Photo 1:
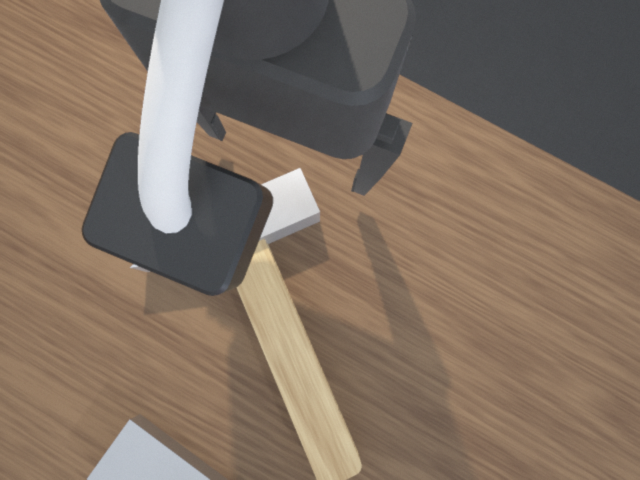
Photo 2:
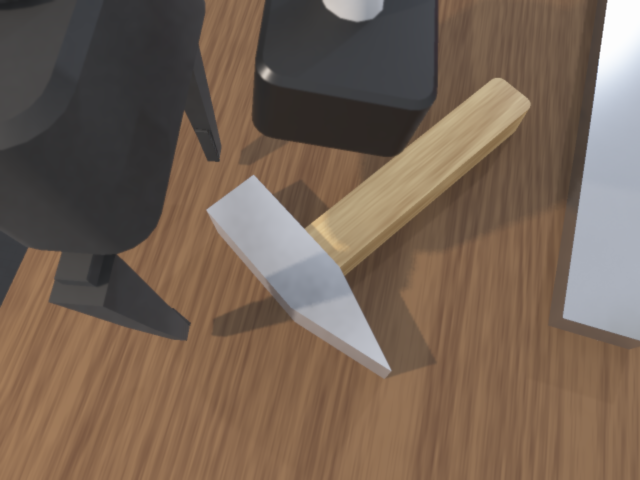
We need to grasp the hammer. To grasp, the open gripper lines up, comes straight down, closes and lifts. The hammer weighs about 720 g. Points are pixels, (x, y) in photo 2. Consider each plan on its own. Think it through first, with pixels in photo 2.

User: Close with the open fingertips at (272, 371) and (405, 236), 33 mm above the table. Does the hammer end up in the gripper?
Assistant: Way in: clear.
Between the pads: nothing. They close 2 mm short of it.
Answer: No.

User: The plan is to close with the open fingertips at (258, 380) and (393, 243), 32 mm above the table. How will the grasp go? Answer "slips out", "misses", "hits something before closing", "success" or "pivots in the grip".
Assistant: Way in: clear.
Between the pads: nothing. They close 2 mm short of it.
Answer: misses
